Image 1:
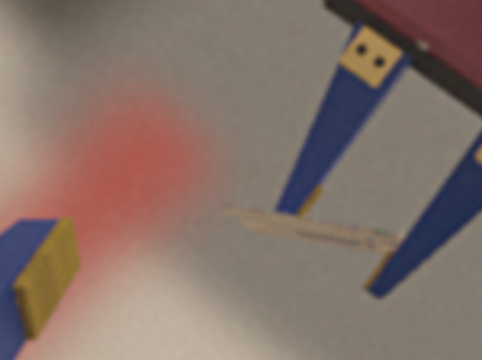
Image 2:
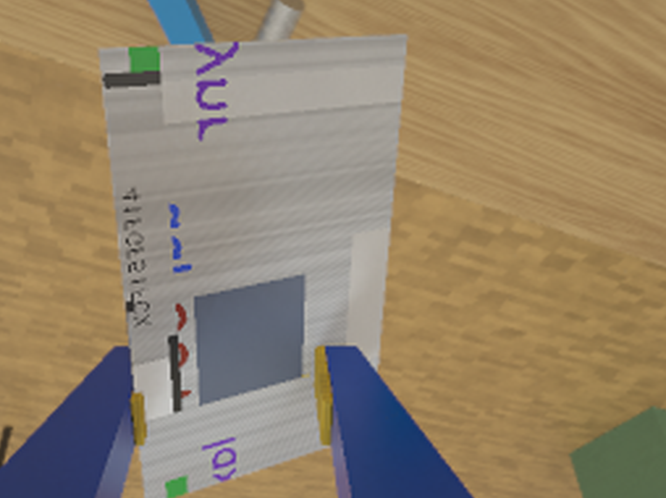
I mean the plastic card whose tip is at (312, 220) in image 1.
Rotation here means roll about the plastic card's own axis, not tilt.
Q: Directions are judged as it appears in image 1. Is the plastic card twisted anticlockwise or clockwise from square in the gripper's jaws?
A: anticlockwise

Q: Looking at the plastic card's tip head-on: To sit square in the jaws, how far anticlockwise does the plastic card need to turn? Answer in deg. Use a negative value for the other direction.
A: -26

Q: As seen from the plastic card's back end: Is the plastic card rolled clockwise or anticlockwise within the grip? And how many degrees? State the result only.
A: 26° clockwise

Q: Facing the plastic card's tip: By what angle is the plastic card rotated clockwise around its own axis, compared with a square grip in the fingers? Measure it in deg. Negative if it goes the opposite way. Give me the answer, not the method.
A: -26
